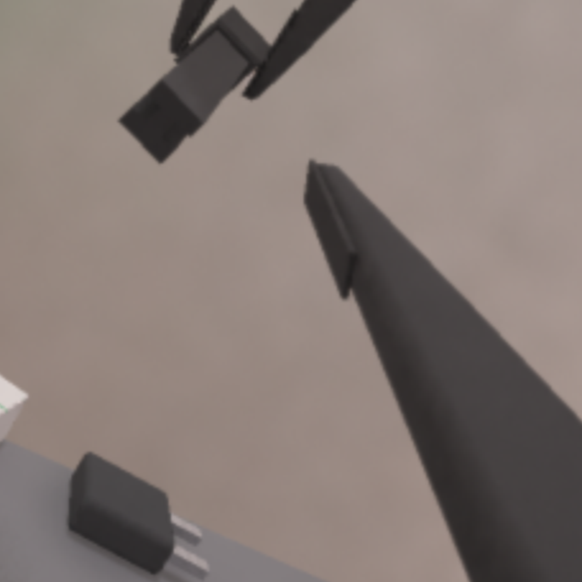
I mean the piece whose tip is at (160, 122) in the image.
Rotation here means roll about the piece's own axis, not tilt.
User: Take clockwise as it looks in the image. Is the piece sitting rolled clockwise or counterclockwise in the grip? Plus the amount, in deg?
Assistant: 15.8 degrees clockwise
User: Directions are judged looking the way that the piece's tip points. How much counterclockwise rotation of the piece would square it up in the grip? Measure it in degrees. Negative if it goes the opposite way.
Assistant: -15.8
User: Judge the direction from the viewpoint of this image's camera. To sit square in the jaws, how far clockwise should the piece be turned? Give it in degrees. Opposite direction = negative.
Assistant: -15.8
